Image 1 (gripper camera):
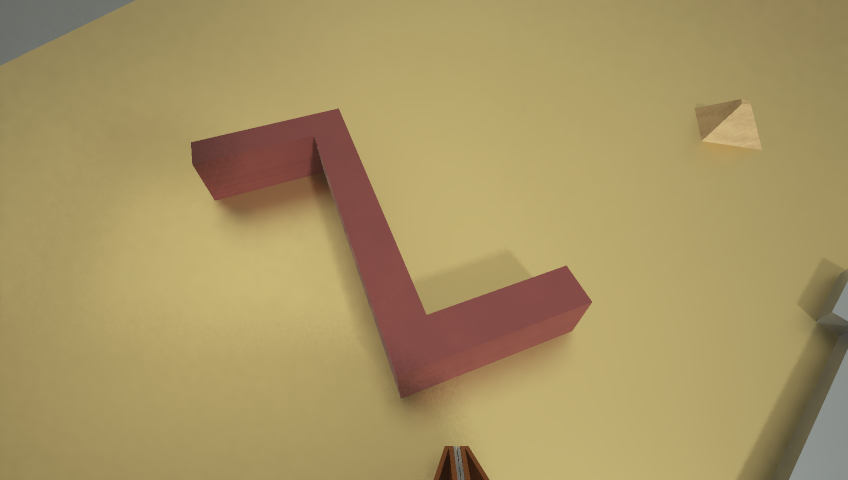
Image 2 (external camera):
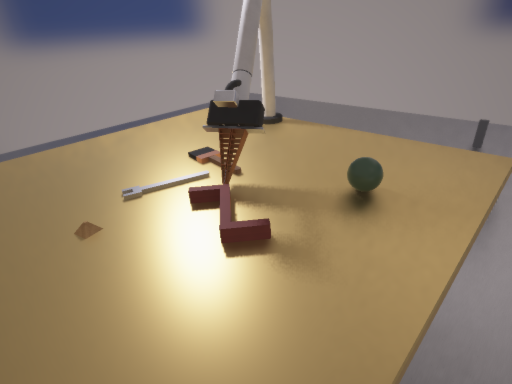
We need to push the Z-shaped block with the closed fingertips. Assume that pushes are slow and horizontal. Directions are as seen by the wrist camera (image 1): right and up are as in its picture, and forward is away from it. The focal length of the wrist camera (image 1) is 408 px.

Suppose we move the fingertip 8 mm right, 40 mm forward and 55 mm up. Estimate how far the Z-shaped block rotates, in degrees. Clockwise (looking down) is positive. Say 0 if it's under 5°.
-13

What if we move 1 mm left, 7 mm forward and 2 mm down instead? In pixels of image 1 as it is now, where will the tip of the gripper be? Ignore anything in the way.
[453, 461]

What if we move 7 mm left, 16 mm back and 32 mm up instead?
[438, 389]
